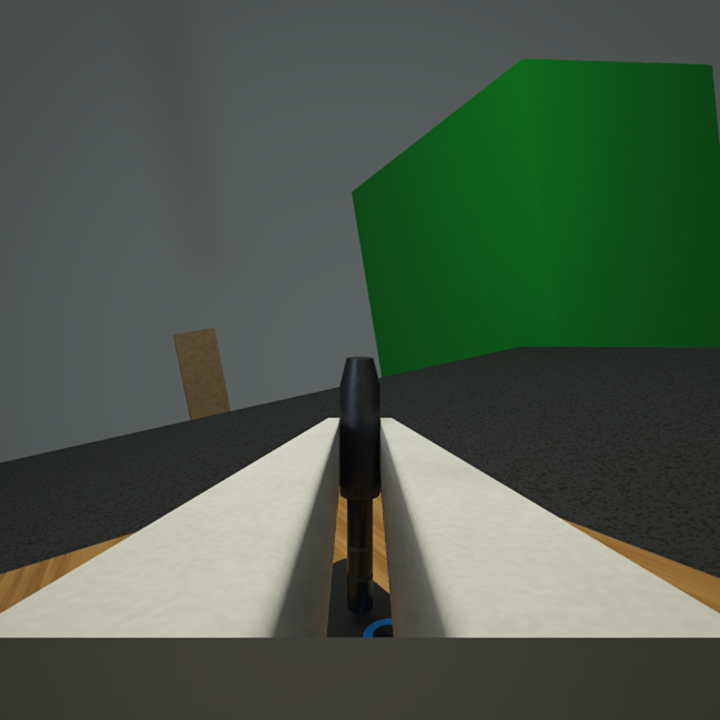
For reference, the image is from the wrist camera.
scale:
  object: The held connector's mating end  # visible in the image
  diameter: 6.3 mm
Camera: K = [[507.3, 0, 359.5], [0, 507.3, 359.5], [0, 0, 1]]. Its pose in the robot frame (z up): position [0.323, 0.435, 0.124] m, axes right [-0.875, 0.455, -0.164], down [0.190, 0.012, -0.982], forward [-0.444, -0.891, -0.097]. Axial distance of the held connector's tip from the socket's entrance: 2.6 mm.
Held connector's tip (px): (360, 609)
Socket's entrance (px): (386, 633)
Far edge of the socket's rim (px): (384, 624)
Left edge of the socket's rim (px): (372, 636)
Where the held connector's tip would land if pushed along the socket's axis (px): (361, 619)
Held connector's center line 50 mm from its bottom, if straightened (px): (325, 414)
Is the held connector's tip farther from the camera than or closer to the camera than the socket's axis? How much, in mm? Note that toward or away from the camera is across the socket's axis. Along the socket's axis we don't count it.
Farther, 7.5 mm
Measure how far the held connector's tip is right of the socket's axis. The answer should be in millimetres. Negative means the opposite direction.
-5.4
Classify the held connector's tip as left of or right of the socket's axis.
Left
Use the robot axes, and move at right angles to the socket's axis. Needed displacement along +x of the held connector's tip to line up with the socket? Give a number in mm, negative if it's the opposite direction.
-2.0
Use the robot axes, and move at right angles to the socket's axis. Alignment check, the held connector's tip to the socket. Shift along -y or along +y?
+y
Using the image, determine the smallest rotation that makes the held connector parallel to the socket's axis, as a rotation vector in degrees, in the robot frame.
[5, 8, 0]
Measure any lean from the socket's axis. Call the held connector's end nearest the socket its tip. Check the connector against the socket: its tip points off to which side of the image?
Left
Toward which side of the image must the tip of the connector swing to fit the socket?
Right
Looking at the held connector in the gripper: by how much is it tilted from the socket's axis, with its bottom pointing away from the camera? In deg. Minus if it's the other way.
1
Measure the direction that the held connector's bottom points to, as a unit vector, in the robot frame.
[0.14, -0.08, -0.99]
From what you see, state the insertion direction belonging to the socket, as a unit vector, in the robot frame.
[0.00, 0.00, -1.00]
